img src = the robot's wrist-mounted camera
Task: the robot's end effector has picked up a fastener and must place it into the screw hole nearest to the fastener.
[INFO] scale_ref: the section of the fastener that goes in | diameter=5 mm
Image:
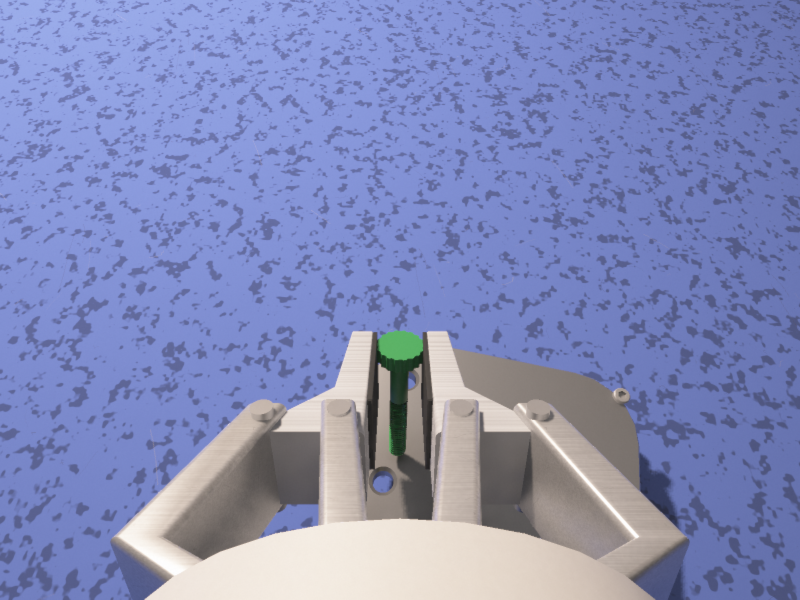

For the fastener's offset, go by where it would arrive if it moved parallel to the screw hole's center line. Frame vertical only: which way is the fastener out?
Toward the top
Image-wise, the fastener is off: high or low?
High
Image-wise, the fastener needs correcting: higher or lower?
Lower
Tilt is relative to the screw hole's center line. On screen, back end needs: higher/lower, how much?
Lower, 24°
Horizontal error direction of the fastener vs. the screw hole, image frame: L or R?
R
